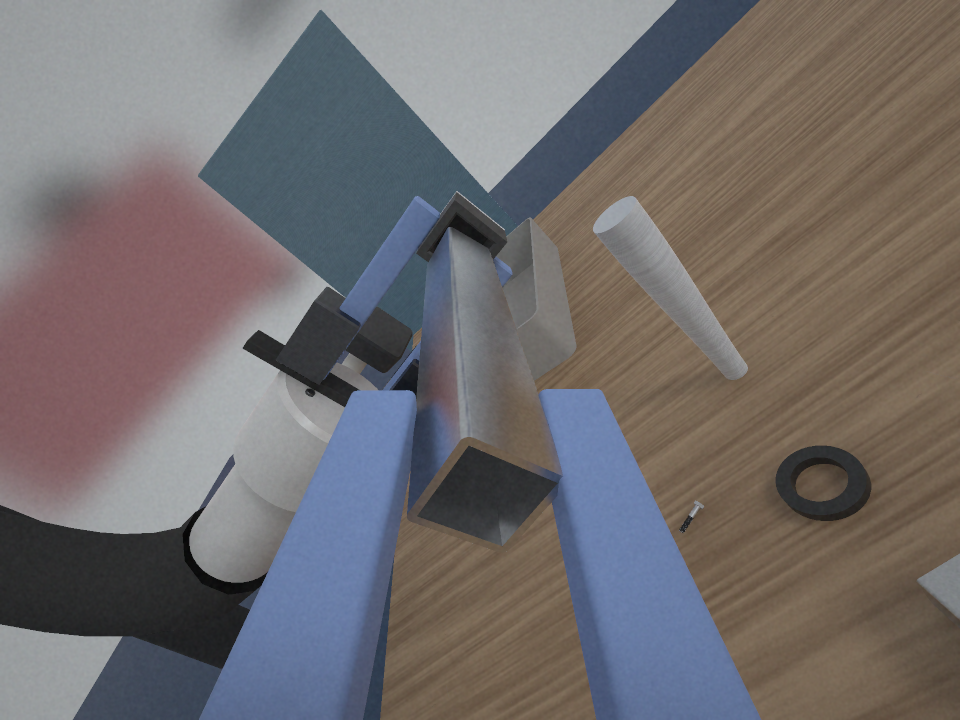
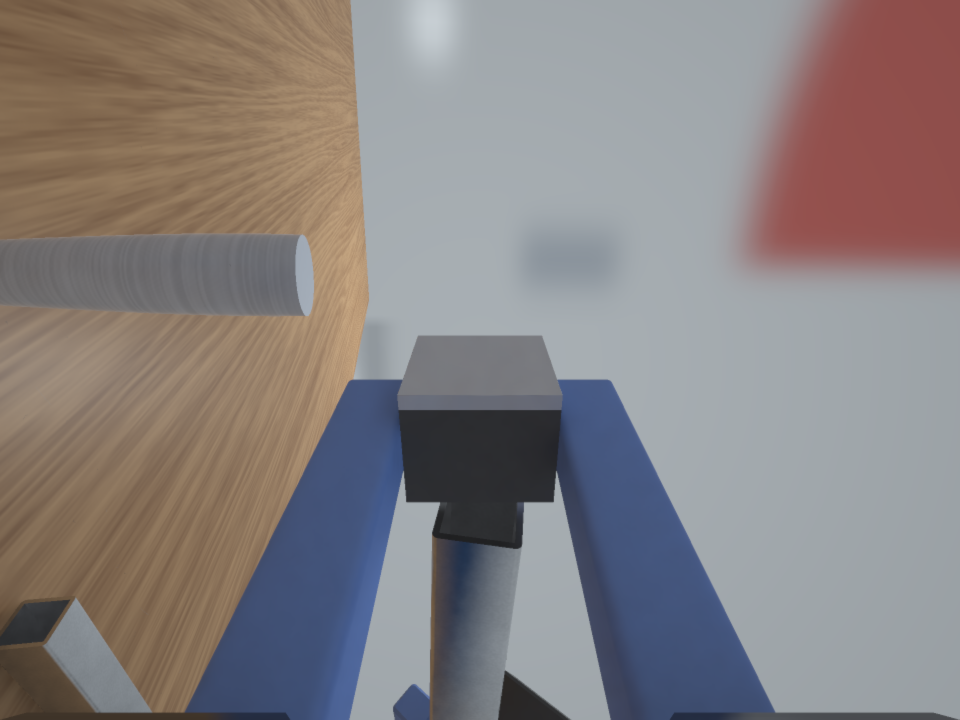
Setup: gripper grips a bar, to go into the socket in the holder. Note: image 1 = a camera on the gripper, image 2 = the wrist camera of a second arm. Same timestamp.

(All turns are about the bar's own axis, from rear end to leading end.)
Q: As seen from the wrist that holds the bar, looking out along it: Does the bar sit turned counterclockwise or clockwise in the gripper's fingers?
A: Clockwise
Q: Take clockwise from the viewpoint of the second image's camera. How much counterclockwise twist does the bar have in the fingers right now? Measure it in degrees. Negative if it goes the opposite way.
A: 31.5
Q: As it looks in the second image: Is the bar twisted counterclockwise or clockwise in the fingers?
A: Counterclockwise
